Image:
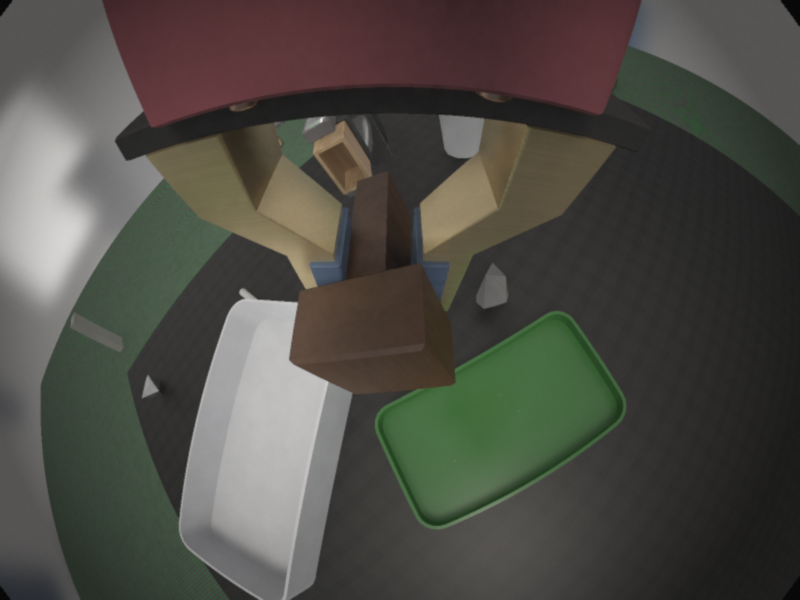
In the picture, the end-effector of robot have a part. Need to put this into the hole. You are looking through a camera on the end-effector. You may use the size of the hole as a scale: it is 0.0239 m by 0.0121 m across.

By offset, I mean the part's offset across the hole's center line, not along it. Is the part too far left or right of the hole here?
right

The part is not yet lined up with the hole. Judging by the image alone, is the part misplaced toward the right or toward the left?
Toward the right

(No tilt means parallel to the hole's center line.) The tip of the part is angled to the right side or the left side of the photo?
It is angled to the right side.

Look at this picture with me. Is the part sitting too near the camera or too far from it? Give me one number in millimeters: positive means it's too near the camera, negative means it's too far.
+3 mm

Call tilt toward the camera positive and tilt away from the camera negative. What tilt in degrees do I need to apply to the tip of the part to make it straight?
-2°

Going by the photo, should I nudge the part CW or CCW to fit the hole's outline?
Nudge it 2° CCW.

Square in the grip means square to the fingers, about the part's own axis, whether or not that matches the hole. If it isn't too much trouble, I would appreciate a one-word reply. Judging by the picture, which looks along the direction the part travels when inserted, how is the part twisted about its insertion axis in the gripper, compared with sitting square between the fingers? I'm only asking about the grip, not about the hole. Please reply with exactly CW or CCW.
CCW

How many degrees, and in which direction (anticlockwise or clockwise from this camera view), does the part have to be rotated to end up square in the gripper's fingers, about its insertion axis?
21°, clockwise

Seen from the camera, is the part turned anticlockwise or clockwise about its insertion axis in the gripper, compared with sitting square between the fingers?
Anticlockwise
